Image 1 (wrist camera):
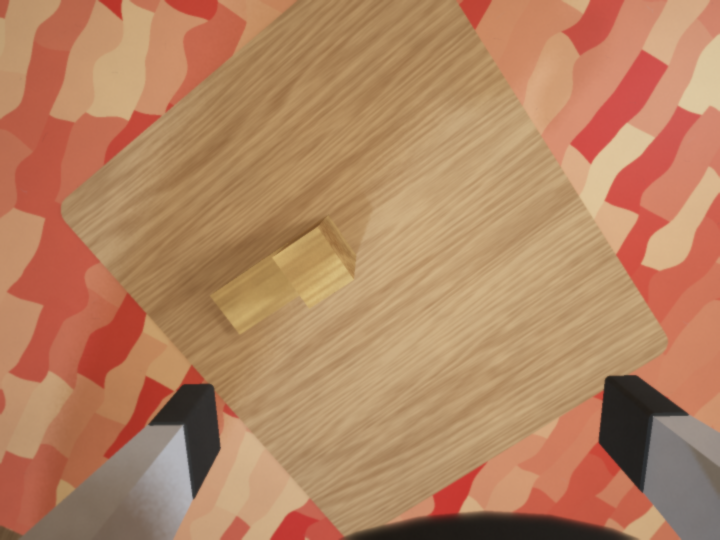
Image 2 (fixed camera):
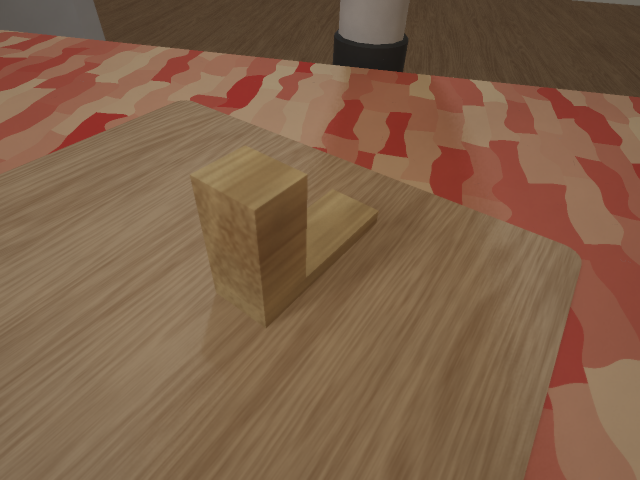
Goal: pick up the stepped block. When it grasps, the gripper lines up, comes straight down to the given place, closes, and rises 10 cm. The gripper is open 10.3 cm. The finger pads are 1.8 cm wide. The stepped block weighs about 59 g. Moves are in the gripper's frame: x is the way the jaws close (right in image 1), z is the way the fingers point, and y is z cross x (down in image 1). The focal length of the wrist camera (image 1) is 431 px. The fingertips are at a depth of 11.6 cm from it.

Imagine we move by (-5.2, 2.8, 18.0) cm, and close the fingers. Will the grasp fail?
Yes.

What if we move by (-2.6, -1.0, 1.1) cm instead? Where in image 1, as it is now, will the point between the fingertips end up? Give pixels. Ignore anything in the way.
(313, 362)
